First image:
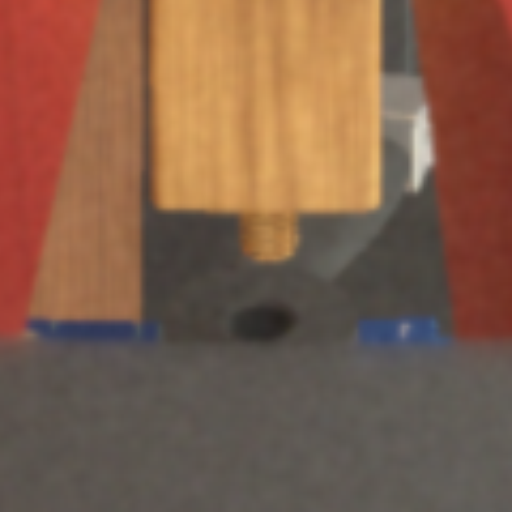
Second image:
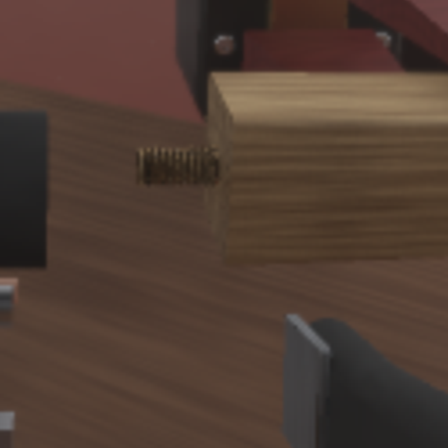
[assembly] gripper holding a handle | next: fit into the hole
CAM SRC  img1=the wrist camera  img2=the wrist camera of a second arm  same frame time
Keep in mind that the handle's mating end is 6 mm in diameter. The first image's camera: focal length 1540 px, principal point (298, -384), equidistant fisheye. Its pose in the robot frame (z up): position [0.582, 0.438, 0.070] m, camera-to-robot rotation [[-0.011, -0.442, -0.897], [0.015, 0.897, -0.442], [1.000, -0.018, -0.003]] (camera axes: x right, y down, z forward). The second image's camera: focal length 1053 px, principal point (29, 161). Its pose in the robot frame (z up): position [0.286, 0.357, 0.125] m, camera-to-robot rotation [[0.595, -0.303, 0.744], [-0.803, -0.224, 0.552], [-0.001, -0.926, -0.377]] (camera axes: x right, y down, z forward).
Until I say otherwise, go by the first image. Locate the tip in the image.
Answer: (268, 247)
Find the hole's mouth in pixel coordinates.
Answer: (258, 319)
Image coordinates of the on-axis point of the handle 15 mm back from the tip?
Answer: (267, 129)
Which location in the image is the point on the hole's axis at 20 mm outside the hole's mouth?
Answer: (253, 174)
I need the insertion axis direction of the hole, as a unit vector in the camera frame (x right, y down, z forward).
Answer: [0.02, 0.99, 0.17]
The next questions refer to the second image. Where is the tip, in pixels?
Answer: (137, 167)
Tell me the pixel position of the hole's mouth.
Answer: (47, 189)
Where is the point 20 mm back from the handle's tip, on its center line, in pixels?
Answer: (272, 165)
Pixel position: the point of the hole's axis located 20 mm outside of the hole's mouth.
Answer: (185, 190)
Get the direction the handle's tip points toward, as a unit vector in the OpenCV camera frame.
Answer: [-1.00, 0.02, 0.01]
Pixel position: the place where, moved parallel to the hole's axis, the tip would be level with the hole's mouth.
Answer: (46, 166)
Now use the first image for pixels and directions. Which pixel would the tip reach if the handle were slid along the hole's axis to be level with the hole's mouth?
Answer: (271, 343)
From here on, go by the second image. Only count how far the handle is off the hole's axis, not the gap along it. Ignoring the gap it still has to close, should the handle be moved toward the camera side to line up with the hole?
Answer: Yes
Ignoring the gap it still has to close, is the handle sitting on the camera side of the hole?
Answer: No
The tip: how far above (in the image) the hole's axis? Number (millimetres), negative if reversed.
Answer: 3.3
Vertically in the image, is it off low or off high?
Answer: High
